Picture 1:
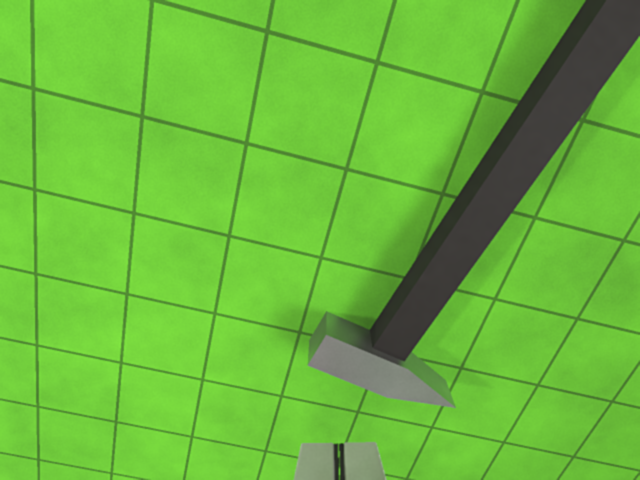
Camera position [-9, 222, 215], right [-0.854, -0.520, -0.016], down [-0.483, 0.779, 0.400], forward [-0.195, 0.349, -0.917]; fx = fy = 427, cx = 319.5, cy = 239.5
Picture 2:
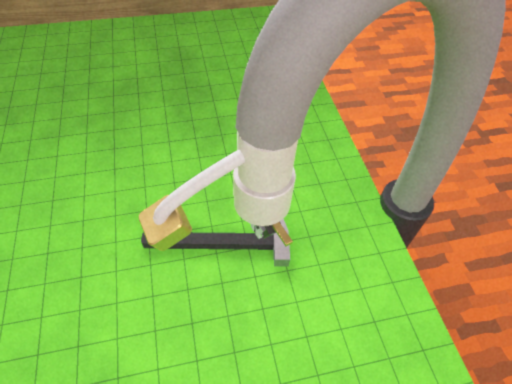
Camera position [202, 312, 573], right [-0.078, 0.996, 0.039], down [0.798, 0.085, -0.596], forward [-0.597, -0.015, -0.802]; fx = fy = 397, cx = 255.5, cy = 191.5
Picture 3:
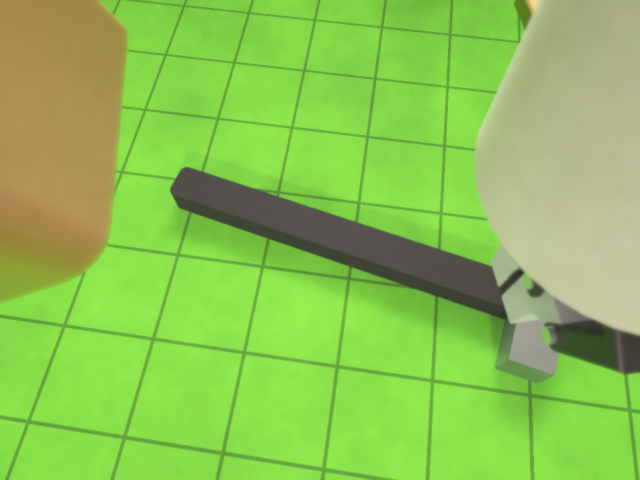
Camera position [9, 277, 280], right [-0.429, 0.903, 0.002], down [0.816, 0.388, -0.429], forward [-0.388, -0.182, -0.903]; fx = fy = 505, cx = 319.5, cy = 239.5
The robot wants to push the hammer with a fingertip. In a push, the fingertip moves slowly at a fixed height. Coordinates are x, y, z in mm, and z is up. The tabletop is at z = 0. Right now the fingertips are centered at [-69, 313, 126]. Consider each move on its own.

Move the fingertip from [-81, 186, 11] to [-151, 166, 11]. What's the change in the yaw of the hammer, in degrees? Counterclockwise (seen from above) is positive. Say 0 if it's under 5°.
-21

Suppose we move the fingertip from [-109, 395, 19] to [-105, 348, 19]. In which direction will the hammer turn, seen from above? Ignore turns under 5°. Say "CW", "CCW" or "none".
CW

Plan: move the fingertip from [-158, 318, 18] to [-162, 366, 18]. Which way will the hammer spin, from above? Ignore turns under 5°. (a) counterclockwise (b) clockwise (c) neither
b

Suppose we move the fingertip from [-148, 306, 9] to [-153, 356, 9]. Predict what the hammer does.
It slides, and turns clockwise by about 30° (seen from above).
